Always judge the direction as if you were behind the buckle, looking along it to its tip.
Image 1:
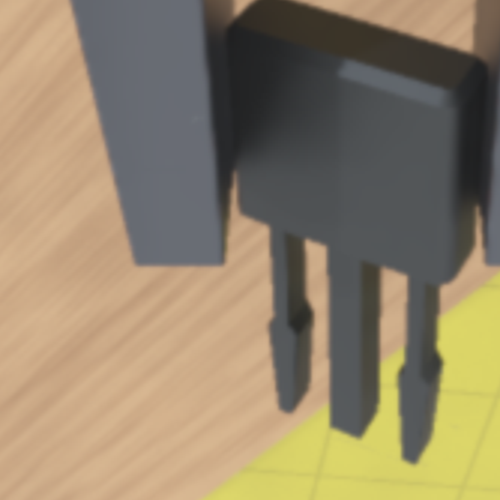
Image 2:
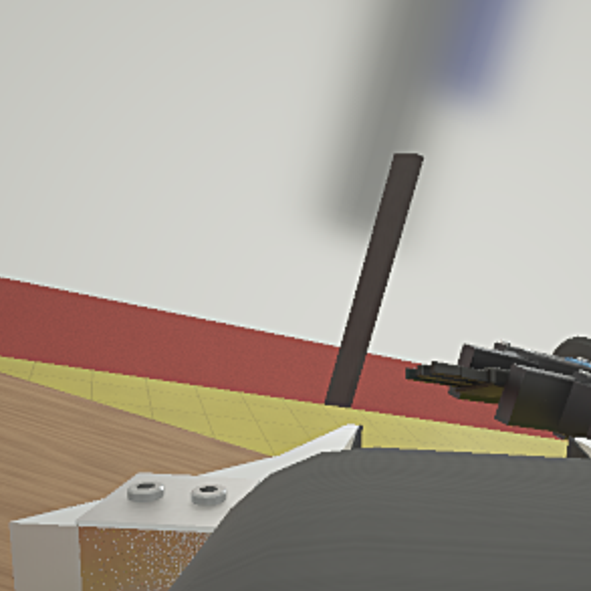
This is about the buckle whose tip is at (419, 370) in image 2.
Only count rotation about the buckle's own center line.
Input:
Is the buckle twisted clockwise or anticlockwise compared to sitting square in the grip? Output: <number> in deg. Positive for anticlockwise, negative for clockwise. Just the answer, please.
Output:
-27
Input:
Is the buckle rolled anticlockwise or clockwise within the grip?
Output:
clockwise
